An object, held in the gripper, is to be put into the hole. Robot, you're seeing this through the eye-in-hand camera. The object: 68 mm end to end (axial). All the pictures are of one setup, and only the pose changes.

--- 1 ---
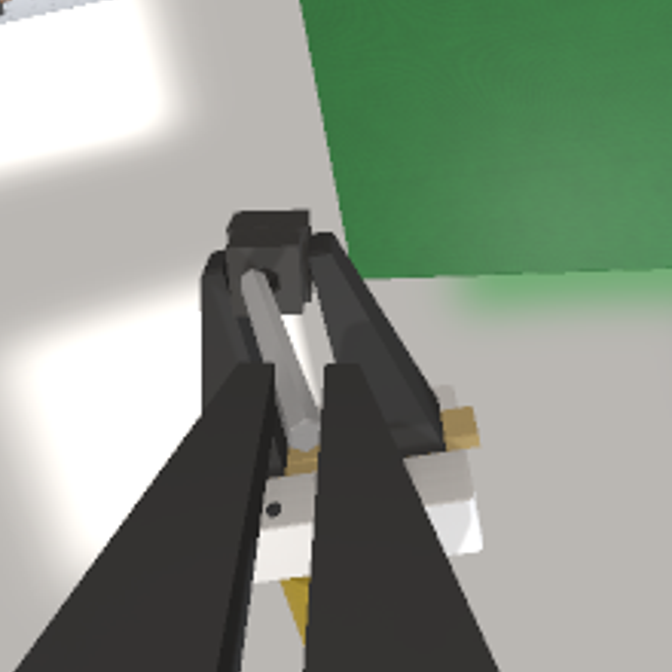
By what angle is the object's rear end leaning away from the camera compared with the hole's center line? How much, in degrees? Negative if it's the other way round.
-7
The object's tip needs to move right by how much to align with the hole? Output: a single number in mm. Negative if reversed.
3.3
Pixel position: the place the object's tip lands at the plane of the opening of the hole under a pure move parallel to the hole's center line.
(253, 279)
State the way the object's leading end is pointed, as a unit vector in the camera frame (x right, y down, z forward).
[-0.30, -0.29, 0.91]

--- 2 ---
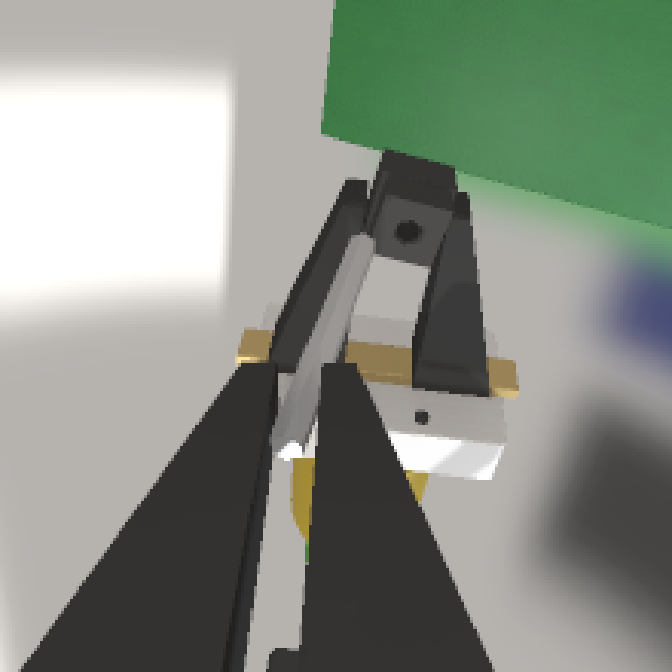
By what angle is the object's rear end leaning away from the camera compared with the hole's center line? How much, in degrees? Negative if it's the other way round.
-2
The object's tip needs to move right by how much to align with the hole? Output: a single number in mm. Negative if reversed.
12.7
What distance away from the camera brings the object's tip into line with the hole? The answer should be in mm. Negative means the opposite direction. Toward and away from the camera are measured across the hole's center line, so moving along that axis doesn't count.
3.8
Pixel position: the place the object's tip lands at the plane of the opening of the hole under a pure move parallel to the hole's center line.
(365, 220)
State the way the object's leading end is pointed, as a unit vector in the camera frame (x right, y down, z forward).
[0.21, -0.48, 0.85]

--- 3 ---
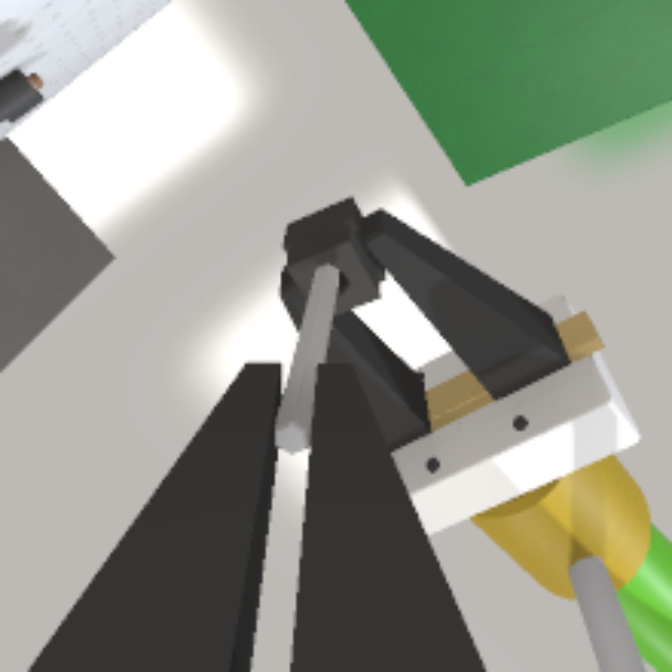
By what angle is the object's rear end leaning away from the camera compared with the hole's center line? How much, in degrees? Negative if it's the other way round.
-8
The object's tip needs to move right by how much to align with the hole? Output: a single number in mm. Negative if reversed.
1.9
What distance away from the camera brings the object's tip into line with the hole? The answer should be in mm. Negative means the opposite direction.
4.8
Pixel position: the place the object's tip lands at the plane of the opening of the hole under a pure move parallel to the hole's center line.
(328, 268)
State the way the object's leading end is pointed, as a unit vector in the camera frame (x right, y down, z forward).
[0.05, -0.31, 0.95]

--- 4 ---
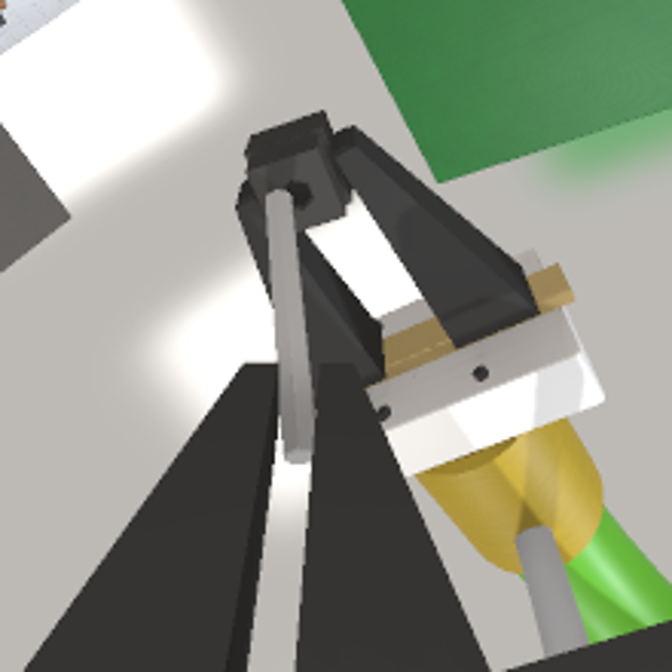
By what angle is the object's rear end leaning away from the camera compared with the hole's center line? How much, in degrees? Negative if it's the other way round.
17
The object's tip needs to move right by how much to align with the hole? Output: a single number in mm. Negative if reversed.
4.3
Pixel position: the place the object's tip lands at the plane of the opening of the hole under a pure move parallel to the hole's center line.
(279, 193)
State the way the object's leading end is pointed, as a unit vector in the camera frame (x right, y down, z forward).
[-0.15, -0.71, 0.69]

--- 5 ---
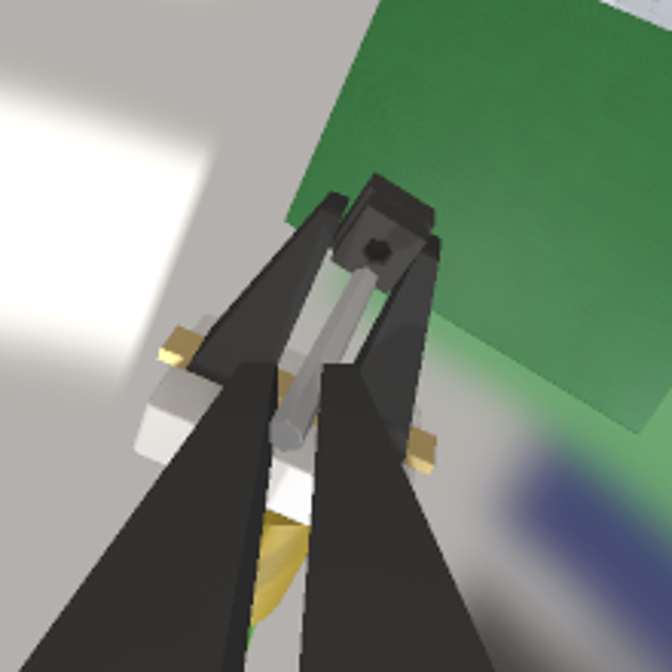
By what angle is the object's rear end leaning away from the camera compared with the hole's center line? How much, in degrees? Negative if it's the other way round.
-1
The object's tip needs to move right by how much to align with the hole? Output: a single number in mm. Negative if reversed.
1.7
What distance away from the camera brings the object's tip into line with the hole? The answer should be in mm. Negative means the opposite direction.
-3.8
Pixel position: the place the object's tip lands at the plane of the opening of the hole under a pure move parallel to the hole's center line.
(369, 261)
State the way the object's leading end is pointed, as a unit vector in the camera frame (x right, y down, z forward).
[0.22, -0.30, 0.93]

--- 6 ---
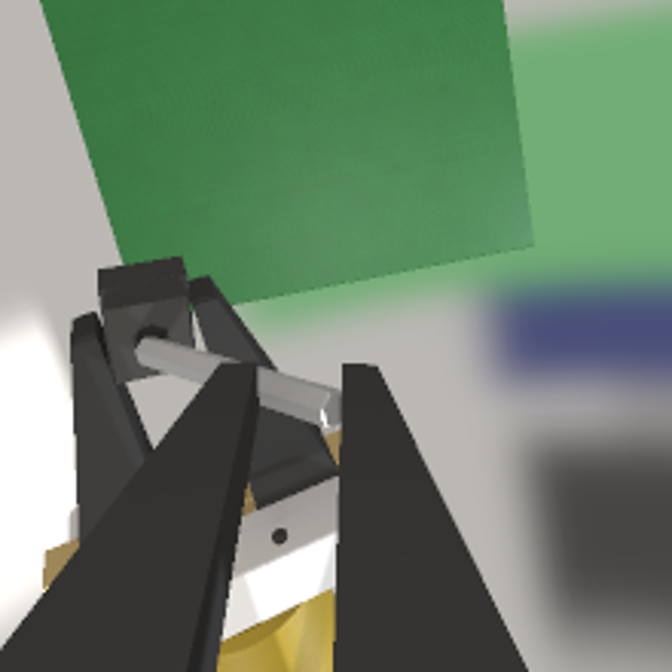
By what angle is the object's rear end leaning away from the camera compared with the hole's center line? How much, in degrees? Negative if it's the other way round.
-13
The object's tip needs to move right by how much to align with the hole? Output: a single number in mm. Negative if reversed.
1.4
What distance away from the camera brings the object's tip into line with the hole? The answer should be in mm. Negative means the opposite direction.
-1.7
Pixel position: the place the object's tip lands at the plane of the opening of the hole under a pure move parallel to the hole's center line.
(146, 347)
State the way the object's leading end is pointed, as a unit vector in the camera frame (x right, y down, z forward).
[-0.74, 0.01, 0.67]

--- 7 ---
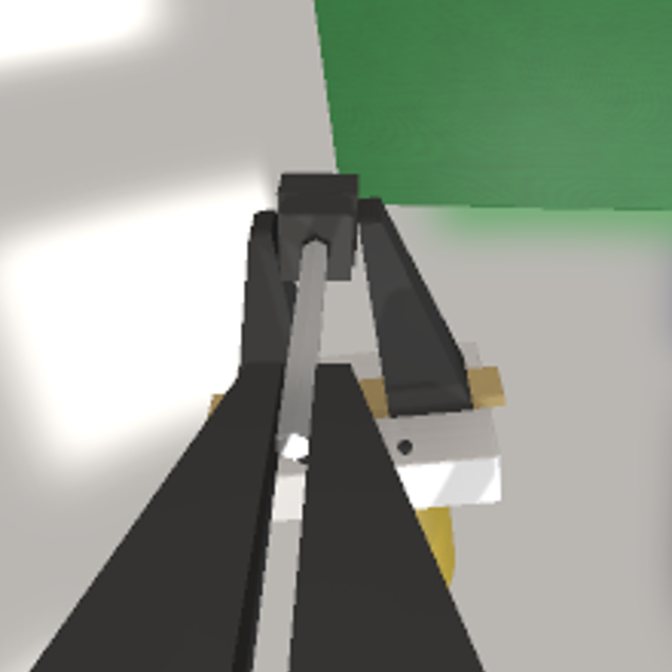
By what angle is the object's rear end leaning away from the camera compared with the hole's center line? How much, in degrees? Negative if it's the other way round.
0
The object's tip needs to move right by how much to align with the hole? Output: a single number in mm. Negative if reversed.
0.0
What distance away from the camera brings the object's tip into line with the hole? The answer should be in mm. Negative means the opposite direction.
0.0
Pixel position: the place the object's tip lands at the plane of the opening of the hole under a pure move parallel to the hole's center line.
(315, 249)
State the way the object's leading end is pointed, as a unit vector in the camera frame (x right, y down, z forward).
[-0.01, -0.44, 0.90]

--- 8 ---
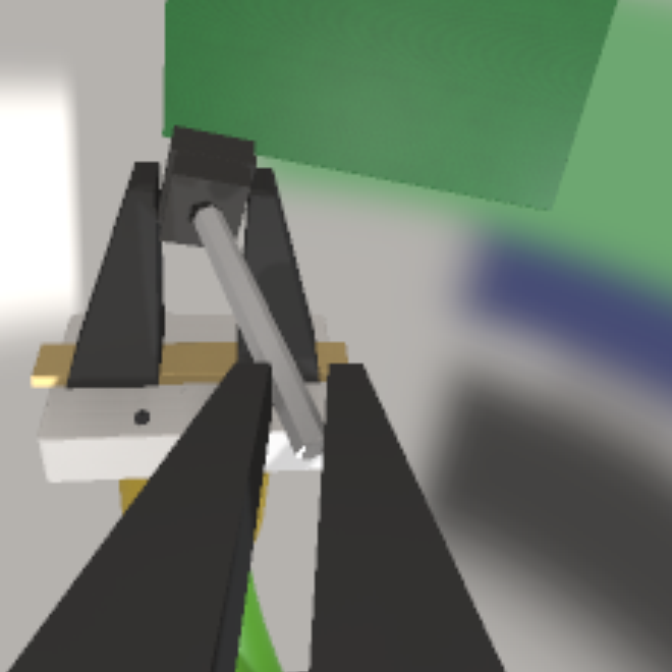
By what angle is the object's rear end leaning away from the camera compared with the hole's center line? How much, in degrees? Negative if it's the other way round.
8
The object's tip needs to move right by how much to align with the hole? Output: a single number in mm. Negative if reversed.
-0.7
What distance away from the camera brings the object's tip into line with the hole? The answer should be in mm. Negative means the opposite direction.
3.3
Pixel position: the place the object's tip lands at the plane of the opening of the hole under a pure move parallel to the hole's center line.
(207, 204)
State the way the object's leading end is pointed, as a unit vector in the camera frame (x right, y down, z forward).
[-0.45, -0.62, 0.64]
